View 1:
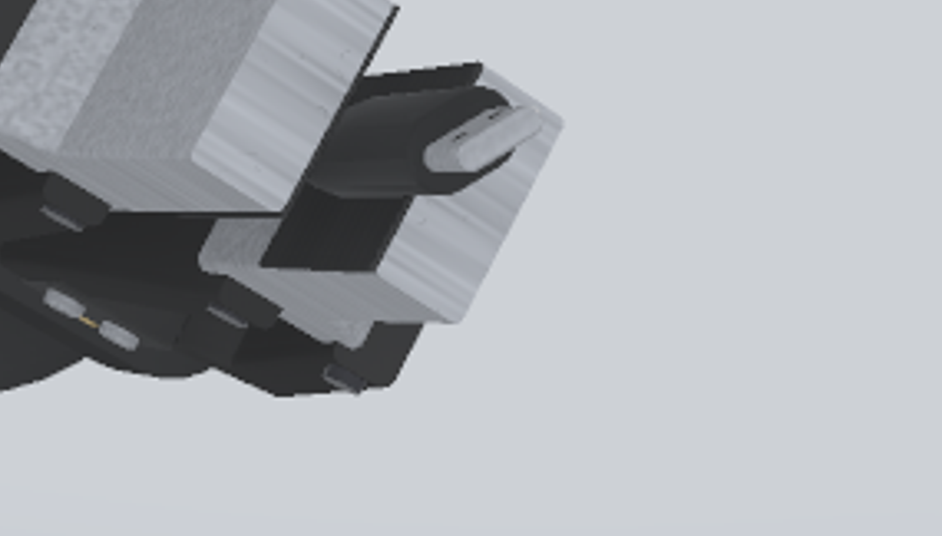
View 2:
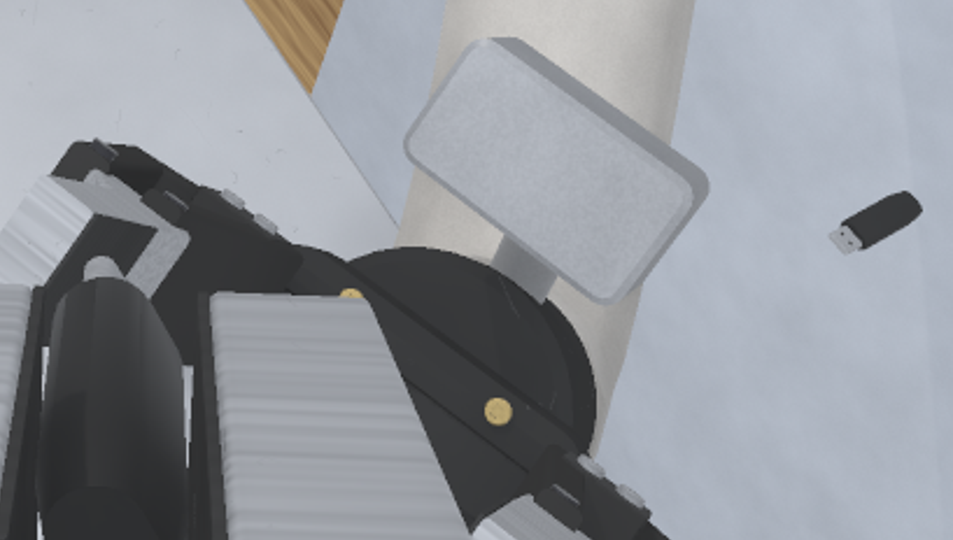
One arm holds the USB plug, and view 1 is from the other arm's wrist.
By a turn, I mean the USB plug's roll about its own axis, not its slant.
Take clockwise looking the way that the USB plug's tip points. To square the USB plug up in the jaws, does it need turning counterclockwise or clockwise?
clockwise
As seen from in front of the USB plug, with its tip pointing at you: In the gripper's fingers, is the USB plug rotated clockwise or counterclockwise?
clockwise
